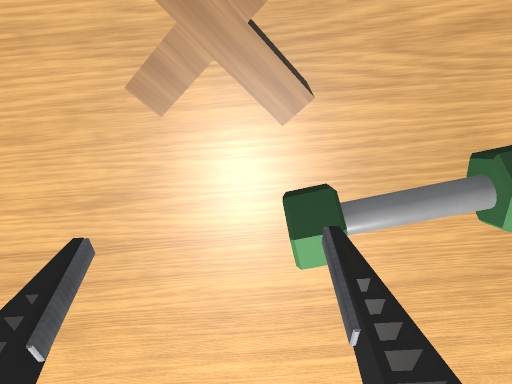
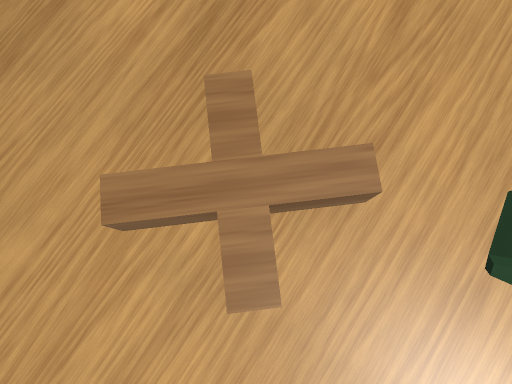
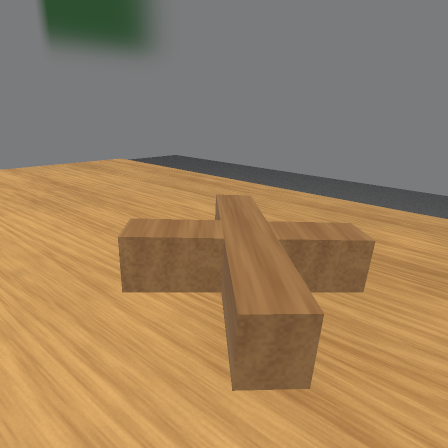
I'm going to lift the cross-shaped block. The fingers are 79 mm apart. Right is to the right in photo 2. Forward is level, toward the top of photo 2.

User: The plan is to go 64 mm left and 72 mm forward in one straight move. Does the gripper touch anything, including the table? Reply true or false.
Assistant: false
